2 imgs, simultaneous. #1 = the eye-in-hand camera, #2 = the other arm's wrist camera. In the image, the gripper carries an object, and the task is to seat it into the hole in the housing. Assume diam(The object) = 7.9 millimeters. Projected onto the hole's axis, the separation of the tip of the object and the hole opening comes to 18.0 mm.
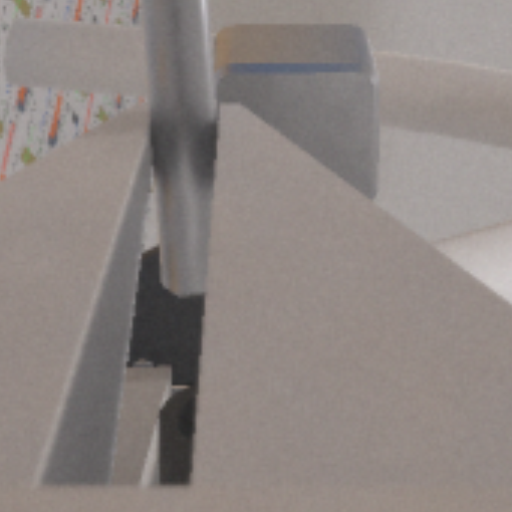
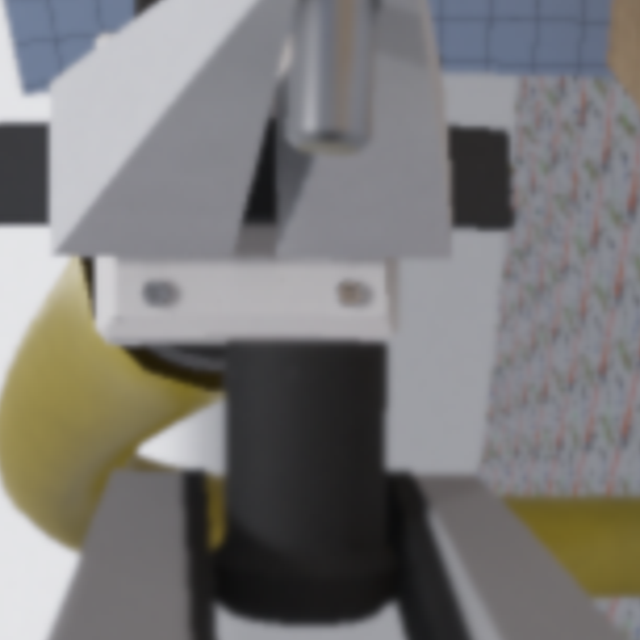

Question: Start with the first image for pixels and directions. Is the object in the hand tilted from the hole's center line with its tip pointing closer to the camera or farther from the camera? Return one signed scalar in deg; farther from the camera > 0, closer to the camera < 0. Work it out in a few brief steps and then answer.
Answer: If it were straight, the object would be seen about 60° from end-on
It's seen about 63° from end-on
Its tail end leans 63 - 60 = 3° farther from the camera, so its tip points closer to the camera
So: -3
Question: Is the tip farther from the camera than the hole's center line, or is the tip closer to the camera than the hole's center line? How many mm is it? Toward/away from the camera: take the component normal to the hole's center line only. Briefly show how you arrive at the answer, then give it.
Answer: The first image: tip at (195, 285), hole at (218, 417)
The second image: tip at (328, 148), hole at (306, 342)
Let g be the gap along the axis, d the offset away from the first image's camera, and s the offset to the right in the first image
s ≈ -2.3 mm
In the first image it looks 13.9 mm out along the axis: 0.81 g + 0.58 d + 0.01 s = 13.9
In the second image it looks 17.9 mm out along the axis: 1.0 g + 0.04 d + 0.01 s = 17.9
Solving: g = 18.0 mm, d = -1.1 mm
So: 1.1 mm closer
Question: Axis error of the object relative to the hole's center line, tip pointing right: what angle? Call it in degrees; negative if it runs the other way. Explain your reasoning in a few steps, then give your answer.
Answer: Tip at (195, 285)
30 mm back along its center line: (177, 35)
If it were straight, that would be at (189, 38)
The difference has a component of 12.1 px left
At about 8.77 px/mm, that's 12.1 / 8.77 = 1.4 mm
Its tail end leans asin(1.4 / 30) = 3° that way, so its tip points right
So: 3
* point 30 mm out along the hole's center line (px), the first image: (212, 183)
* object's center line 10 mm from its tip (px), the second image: (332, 46)
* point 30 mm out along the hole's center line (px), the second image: (305, 21)
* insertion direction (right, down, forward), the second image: [-0.01, 1.00, 0.09]
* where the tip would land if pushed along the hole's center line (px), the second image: (328, 343)
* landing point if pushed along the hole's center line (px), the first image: (199, 425)
